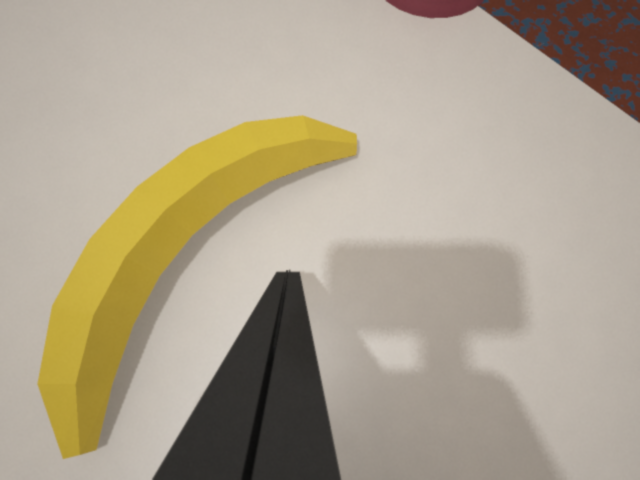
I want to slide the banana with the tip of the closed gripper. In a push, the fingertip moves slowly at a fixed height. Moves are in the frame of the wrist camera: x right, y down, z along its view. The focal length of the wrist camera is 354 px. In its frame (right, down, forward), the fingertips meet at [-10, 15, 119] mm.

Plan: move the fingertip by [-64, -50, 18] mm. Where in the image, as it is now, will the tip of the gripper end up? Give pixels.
[129, 150]

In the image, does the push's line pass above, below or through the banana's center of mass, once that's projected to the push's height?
Above it

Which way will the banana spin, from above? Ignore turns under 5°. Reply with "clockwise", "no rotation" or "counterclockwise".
counterclockwise
